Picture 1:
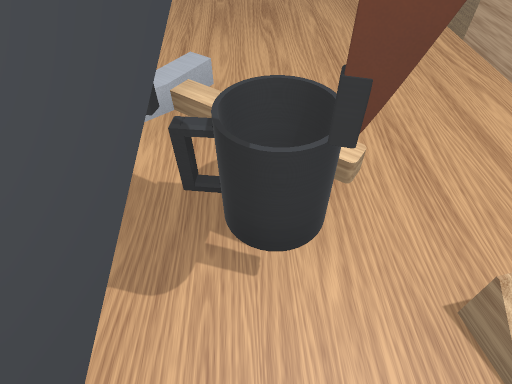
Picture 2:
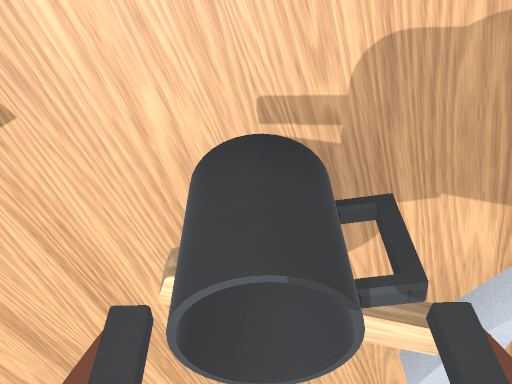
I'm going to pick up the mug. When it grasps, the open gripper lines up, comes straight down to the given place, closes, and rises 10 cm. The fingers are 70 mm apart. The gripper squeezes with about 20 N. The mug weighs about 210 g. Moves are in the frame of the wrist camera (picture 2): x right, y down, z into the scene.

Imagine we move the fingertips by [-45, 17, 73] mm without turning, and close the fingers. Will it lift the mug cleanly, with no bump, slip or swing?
Yes

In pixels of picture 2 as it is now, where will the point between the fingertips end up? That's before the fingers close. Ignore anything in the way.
[169, 303]

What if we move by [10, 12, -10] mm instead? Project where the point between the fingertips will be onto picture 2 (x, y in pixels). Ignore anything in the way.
[338, 376]

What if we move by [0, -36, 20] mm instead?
[285, 173]

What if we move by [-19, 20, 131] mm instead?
[238, 283]

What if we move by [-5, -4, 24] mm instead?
[267, 278]
